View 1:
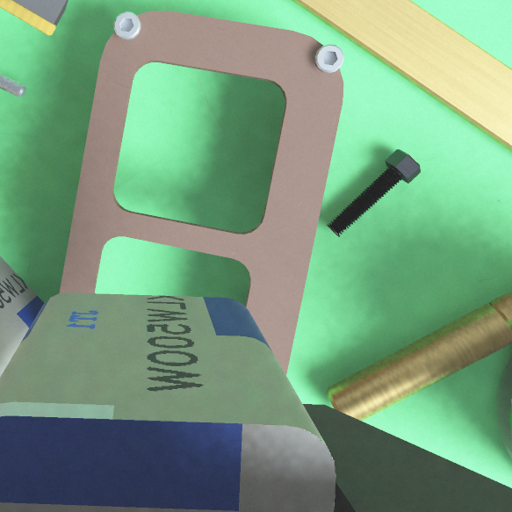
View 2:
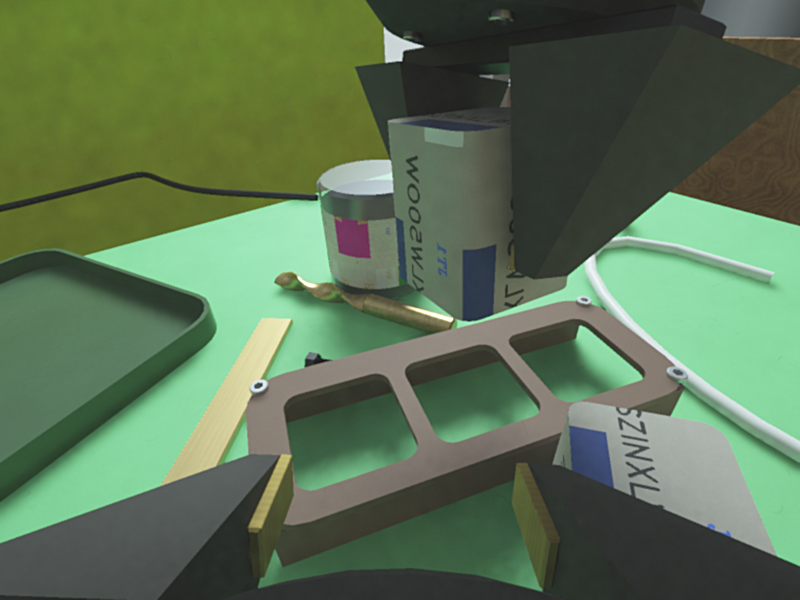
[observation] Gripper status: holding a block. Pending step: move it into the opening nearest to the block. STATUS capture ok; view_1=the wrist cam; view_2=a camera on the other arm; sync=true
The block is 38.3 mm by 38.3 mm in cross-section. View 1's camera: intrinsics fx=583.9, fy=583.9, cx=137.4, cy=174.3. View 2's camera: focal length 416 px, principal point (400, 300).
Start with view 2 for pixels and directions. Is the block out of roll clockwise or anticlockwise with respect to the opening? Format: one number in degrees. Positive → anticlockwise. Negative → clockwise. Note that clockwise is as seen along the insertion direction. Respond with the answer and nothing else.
8.7
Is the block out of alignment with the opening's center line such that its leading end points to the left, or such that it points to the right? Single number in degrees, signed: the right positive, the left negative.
3.0
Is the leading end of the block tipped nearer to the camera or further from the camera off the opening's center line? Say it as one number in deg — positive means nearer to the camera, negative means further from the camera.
5.4
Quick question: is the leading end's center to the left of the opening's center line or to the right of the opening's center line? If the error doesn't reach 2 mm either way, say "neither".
neither
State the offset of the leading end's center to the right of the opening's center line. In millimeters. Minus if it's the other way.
0.1
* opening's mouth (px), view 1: (164, 321)
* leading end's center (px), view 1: (143, 399)
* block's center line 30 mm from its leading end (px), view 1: (142, 506)
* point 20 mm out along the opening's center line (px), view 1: (157, 348)
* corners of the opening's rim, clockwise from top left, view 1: (103, 232), (255, 263), (225, 411), (77, 377)
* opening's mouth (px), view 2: (469, 387)
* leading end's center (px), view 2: (478, 278)
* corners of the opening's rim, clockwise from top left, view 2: (400, 366), (489, 341), (547, 411), (442, 447)
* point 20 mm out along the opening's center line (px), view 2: (472, 346)
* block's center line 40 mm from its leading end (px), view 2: (482, 138)
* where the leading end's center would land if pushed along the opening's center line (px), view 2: (469, 387)
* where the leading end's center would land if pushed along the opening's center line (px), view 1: (163, 321)
